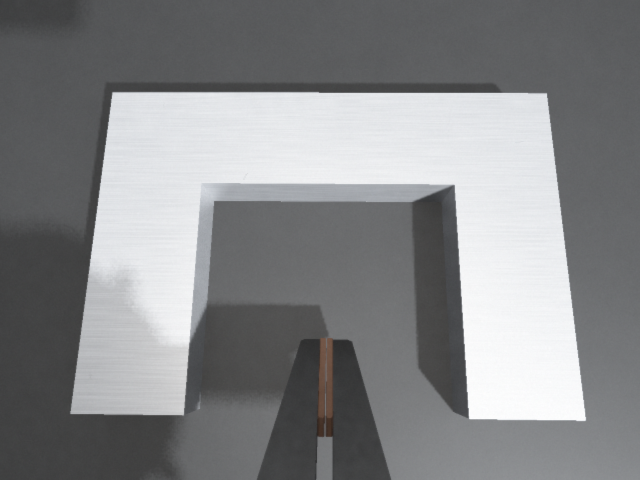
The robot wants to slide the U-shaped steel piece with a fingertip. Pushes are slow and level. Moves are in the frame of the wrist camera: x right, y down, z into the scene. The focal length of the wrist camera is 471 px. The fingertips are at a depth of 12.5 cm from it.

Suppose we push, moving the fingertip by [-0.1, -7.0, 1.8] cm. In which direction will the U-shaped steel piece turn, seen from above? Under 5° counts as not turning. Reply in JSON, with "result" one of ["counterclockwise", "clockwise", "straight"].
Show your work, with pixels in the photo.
The push goes from [326, 347] to [322, 103].
In the photo, it goes mostly up.
The center of mass is at [327, 218].
The push's line passes through the center of mass.
Pushing up, through the center of mass, slides it with almost no turn.
Answer: {"result": "straight"}

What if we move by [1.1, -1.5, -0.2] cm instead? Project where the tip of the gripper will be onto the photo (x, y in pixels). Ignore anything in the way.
[368, 290]

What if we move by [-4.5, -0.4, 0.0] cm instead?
[157, 332]

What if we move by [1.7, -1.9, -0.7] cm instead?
[395, 278]
